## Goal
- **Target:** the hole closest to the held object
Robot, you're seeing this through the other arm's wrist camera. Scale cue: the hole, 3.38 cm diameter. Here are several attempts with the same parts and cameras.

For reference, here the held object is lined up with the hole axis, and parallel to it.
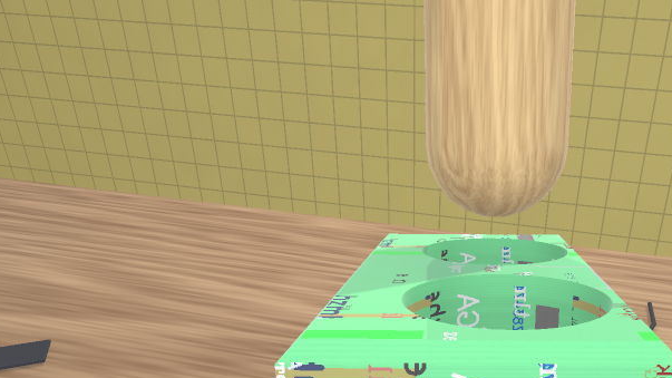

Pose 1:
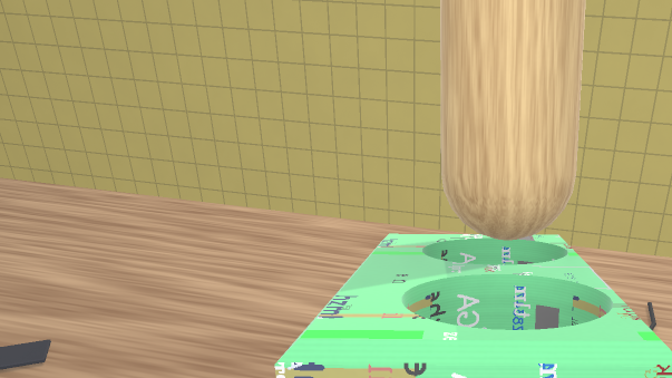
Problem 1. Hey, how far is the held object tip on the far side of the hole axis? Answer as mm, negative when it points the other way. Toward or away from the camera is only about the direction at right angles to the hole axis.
5.7

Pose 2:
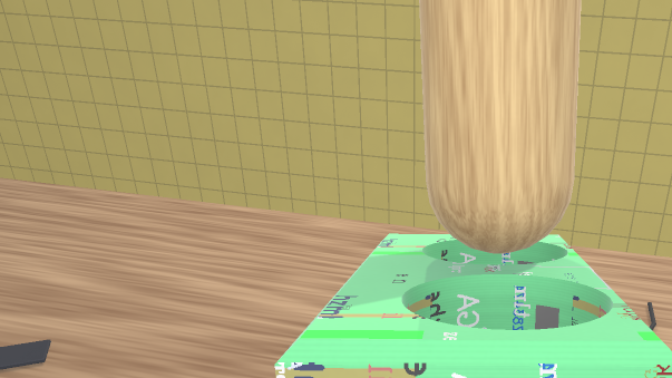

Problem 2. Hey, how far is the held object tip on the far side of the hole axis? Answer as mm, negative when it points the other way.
-6.6

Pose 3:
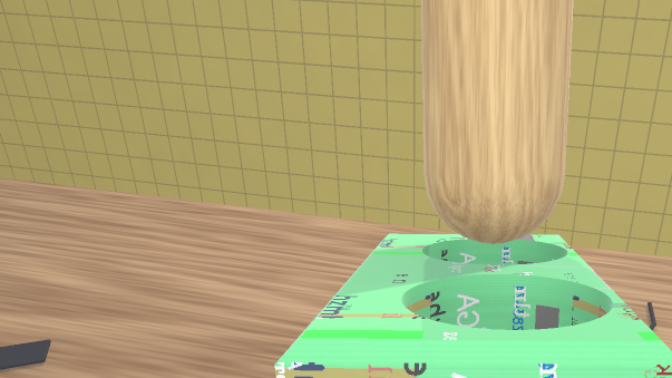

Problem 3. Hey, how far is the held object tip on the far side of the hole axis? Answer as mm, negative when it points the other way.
-0.8
